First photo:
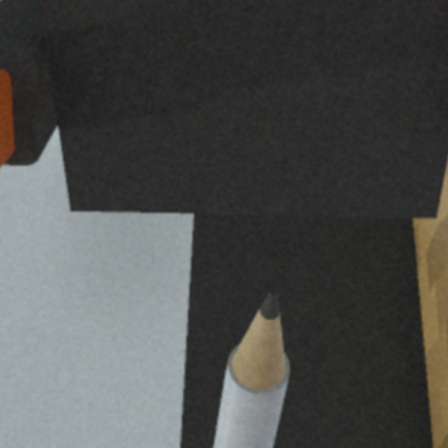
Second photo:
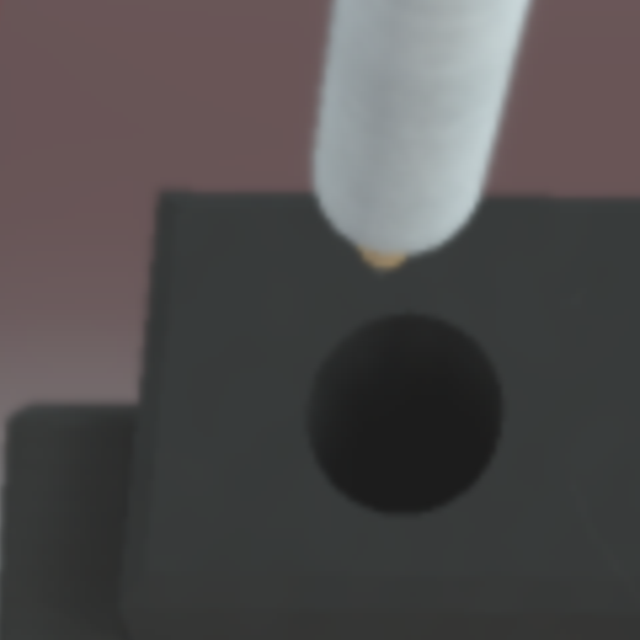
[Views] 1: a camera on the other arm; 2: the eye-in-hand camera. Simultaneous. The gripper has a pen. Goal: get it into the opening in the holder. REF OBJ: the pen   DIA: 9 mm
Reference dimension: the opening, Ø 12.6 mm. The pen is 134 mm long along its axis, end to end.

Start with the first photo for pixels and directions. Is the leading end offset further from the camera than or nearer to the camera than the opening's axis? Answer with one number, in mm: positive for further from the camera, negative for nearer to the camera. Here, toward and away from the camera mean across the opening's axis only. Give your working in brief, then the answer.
The first photo: leading end at (273, 292), opening at (274, 151)
The second photo: leading end at (380, 266), opening at (405, 412)
Let g be the gap along the axis, d the offset away from the first photo's camera, and s the offset to the right in the first photo
s ≈ 0.5 mm
In the first photo it looks 18.9 mm out along the axis: 0.72 g - 0.7 d = 18.9
In the second photo it looks 7.9 mm out along the axis: 0.29 g + 0.95 d + 0.12 s = 7.9
Solving: g = 26.4 mm, d = 0.2 mm
Answer: 0.2
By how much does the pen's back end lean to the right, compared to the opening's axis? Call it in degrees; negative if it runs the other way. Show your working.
Leading end at (273, 292)
30 mm back along its center line: (248, 419)
If it were straight, that would be at (267, 416)
The difference has a component of 19.4 px to the left
At about 6.54 px/mm, that's 19.4 / 6.54 = 3.0 mm
Its back end leans asin(3.0 / 30) = 6° that way, so its leading end points to the right
Answer: -6
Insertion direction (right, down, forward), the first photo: [0.02, -0.81, -0.59]
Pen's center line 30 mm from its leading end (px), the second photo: (415, 77)
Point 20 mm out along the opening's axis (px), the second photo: (393, 308)
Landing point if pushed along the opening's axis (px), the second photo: (396, 409)
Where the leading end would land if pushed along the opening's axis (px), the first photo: (279, 149)
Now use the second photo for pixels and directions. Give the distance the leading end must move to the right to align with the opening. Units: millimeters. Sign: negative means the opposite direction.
0.5
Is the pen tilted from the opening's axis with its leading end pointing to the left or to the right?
Left
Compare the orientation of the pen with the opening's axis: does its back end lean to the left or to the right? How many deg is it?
Right, 5°
